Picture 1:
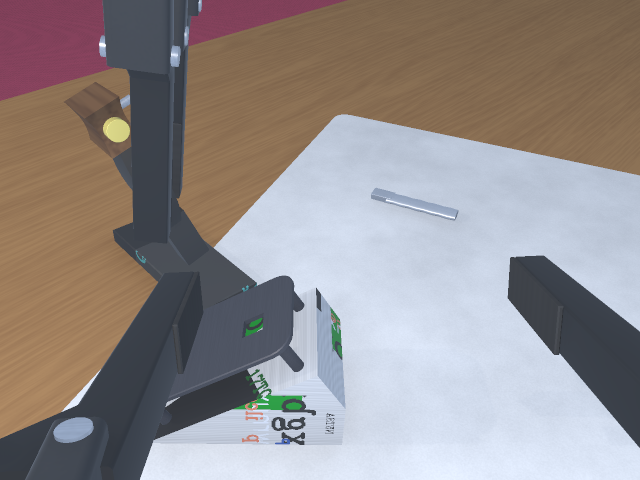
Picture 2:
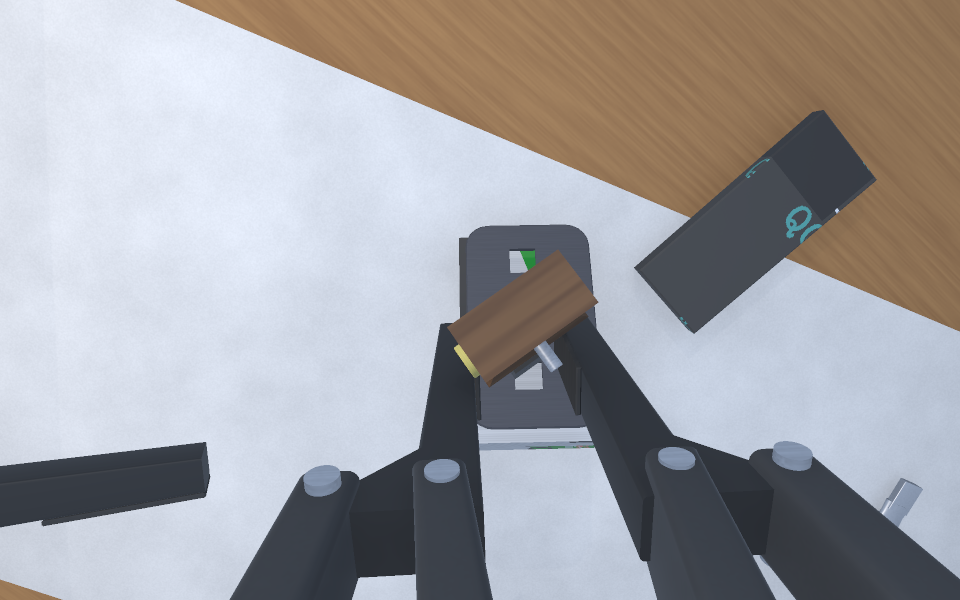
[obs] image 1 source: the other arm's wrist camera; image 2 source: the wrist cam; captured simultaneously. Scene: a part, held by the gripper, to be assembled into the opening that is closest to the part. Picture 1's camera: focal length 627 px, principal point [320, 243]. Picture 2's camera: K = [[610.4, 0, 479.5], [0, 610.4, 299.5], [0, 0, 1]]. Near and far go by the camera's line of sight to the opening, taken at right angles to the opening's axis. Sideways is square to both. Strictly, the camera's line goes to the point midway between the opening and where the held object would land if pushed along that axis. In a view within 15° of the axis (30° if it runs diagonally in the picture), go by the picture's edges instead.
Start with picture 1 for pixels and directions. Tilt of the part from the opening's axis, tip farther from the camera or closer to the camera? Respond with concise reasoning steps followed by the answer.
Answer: If it were straight, the part would be seen about 65° from end-on
It's seen about 57° from end-on
Its back end leans 65 - 57 = 8° closer to the camera, so its tip points farther from the camera
Answer: Farther
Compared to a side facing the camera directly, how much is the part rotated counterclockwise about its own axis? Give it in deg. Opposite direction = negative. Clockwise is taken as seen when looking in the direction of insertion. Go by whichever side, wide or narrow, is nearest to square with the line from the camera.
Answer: 7
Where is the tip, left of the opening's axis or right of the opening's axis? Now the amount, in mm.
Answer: 0.9 mm right
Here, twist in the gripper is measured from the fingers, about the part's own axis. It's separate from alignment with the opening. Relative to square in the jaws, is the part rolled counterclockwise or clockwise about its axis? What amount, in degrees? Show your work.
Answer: Across its tip, its midline runs from [184, 260] to [203, 245]
Square in the fingers, that would run from [183, 256] to [205, 249]
So it's rolled about 32° counterclockwise
Answer: 32° counterclockwise
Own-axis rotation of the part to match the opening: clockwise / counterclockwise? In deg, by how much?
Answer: 34° clockwise
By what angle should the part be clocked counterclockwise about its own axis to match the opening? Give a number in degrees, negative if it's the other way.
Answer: -34
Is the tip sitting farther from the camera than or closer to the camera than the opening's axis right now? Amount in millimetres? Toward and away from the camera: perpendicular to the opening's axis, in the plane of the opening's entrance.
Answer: 7.8 mm closer
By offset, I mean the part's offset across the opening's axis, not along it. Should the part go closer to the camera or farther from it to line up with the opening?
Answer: Farther
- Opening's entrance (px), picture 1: [253, 325]
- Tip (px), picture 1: [194, 253]
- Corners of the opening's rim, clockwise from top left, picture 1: [244, 321], [263, 312], [262, 329], [242, 337]
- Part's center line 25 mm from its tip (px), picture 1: [156, 197]
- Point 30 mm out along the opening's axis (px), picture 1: [208, 272]
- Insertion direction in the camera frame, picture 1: [0.49, 0.70, 0.53]
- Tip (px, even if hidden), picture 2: [519, 356]
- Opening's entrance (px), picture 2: [528, 375]
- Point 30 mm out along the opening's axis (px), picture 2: [537, 351]
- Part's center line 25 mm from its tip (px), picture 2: [520, 343]
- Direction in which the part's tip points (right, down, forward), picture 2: [0.05, 0.20, 0.98]
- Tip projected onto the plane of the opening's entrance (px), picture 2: [510, 390]
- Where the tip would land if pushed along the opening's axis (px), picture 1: [262, 332]
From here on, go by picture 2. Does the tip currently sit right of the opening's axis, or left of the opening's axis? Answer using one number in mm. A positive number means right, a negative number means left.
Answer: -6.3
